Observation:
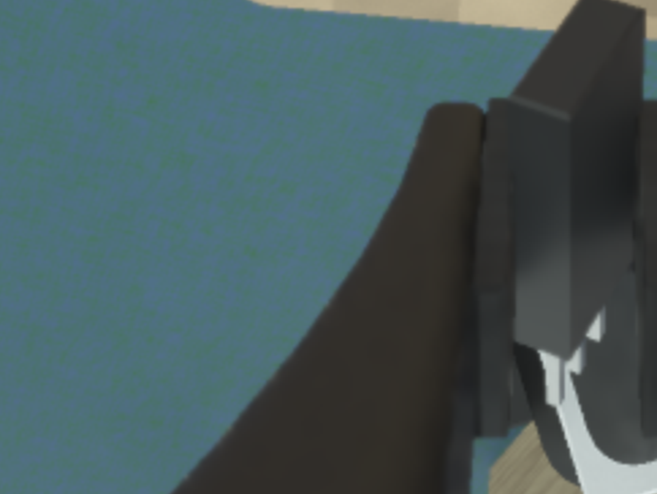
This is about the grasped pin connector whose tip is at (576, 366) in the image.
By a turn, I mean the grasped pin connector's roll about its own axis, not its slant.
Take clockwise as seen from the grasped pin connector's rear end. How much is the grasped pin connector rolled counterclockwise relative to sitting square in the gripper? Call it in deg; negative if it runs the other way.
-26
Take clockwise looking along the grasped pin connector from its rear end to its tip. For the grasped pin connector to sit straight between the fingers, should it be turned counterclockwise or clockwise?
Counterclockwise
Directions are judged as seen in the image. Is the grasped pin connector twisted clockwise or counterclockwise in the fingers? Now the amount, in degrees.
Clockwise, 26°
